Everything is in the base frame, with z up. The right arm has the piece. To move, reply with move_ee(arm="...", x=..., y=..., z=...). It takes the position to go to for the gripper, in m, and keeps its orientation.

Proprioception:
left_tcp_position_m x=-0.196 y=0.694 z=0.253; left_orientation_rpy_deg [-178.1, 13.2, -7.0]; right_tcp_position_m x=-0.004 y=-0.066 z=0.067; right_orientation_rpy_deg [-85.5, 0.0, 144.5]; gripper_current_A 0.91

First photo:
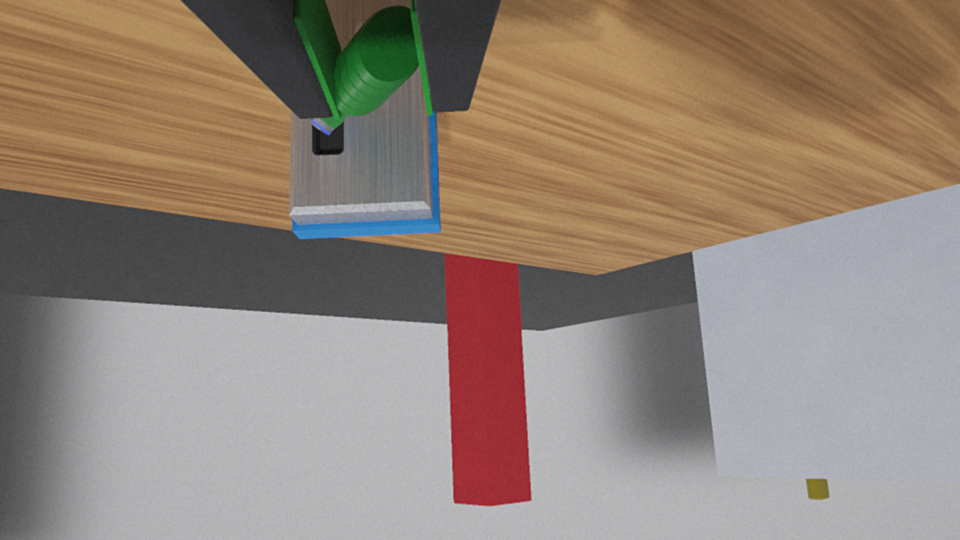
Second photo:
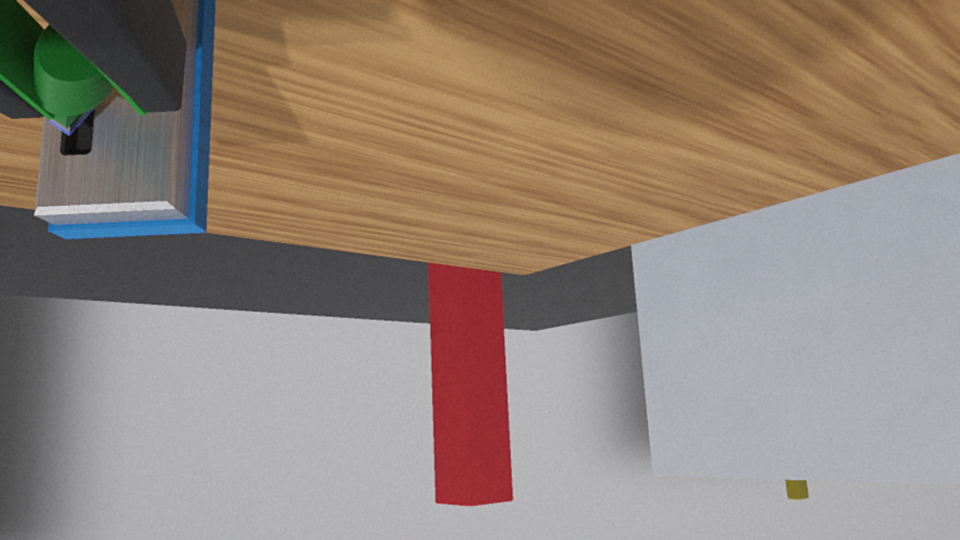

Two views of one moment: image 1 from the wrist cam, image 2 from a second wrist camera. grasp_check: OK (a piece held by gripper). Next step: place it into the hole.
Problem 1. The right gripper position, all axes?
x=-0.004 y=-0.066 z=0.067
